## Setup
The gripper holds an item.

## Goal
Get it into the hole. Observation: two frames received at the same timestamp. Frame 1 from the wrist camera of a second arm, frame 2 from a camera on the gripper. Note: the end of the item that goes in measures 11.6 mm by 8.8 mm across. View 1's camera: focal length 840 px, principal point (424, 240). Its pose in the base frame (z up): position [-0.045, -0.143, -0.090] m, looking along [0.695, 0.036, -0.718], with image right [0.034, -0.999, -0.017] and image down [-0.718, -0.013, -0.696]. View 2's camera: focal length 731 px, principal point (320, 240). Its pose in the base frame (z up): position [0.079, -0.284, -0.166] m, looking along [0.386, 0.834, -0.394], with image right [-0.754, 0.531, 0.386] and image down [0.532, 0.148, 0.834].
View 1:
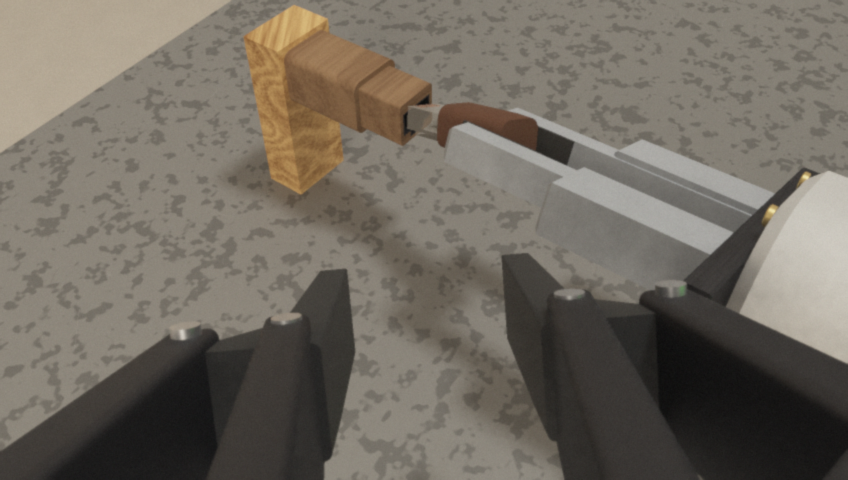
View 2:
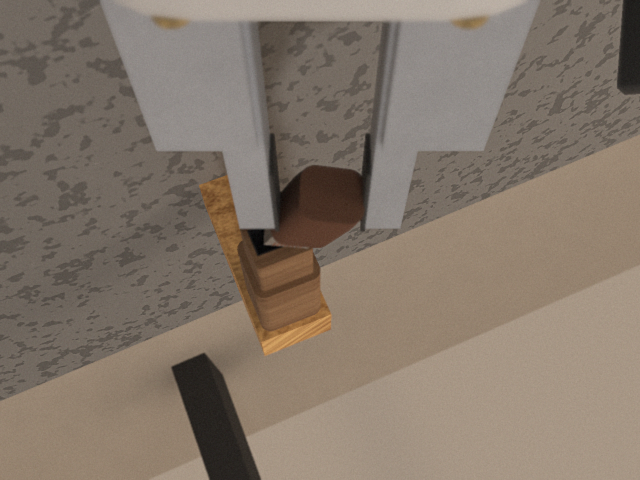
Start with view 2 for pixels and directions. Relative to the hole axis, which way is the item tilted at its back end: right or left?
right
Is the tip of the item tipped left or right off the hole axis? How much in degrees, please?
left, 14 deg
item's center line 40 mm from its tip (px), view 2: (332, 194)
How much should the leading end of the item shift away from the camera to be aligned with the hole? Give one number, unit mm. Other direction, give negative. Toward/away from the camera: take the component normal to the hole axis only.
2
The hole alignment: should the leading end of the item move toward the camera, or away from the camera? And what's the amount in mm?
away, 2 mm
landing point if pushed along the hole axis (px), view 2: (287, 240)
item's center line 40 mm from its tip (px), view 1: (518, 140)
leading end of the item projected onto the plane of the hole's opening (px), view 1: (412, 111)
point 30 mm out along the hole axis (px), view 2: (268, 176)
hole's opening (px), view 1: (416, 114)
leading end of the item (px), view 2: (286, 234)
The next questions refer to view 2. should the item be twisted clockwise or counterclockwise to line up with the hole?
counterclockwise
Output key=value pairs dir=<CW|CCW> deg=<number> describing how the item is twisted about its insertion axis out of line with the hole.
dir=CW deg=23
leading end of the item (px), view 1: (422, 115)
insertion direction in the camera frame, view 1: [-0.80, -0.42, 0.43]
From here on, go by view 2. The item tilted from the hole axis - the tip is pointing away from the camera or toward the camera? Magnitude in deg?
away, 16 deg
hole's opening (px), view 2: (275, 234)
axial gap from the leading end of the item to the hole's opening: 4 mm
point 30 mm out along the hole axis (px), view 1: (498, 152)
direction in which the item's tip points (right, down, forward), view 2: [-0.28, 0.19, 0.94]
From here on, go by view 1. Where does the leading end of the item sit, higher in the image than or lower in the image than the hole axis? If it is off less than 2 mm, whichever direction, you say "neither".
neither
